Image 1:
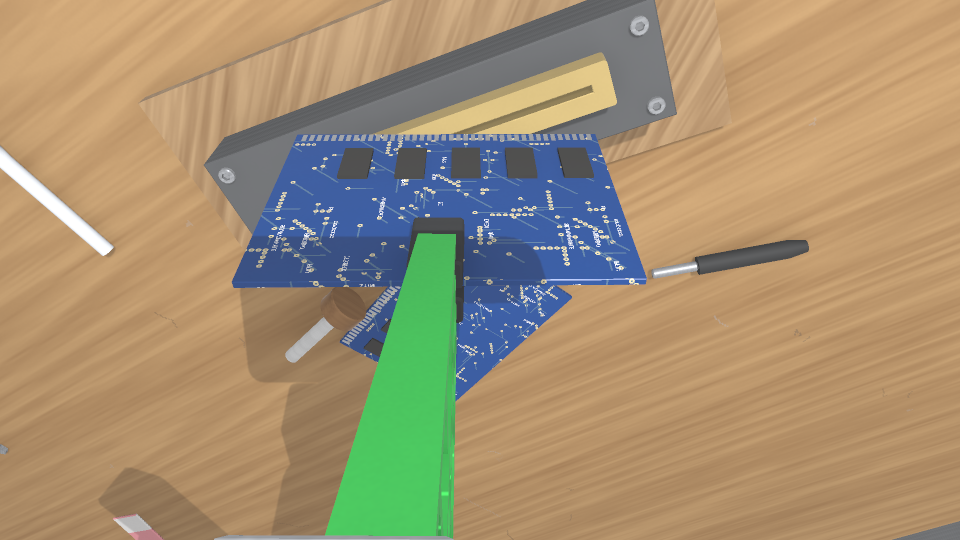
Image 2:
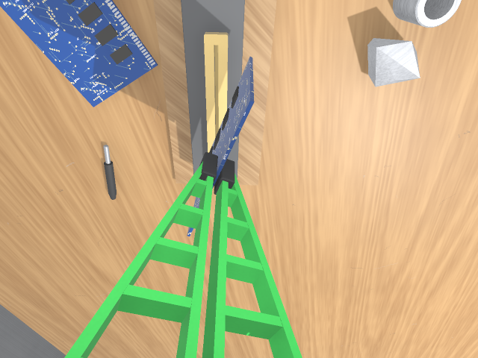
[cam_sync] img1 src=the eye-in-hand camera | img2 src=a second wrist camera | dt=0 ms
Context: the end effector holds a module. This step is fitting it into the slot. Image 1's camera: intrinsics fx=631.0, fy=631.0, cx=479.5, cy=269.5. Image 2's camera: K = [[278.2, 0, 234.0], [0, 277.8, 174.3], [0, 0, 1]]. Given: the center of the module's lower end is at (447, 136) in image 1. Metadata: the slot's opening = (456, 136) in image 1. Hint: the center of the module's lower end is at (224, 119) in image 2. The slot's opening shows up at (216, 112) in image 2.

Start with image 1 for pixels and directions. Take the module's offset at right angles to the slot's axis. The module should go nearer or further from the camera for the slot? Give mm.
Further, 4.8 mm.

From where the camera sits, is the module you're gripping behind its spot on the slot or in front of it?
In front

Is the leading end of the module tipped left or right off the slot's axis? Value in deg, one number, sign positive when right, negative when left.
-1

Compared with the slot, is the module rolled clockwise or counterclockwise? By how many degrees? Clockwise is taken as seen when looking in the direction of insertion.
clockwise, 21°

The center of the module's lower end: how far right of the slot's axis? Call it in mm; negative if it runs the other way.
-2.6

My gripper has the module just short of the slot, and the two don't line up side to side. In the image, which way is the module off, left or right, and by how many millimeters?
Left, 2.6 mm

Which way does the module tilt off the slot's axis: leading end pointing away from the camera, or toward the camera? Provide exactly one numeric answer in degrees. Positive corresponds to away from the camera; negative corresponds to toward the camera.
-2

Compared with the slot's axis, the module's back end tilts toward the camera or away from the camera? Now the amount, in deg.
away, 2°
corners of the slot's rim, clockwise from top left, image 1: (334, 175), (586, 87), (588, 94), (337, 181)
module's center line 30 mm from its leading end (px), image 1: (444, 193)
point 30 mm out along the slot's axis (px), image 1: (452, 185)
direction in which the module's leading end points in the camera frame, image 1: [-0.02, -0.62, 0.78]
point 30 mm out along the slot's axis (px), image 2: (214, 133)
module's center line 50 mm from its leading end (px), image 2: (217, 164)
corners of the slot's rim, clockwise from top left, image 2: (214, 48), (217, 48), (218, 162), (215, 162)
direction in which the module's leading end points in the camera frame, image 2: [0.04, -0.60, 0.80]
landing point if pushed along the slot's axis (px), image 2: (224, 112)
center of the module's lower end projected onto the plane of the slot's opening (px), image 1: (448, 120)

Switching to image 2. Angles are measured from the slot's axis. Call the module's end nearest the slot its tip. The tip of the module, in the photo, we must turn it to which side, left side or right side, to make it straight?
left

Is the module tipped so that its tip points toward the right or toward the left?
Its tip points toward the right.
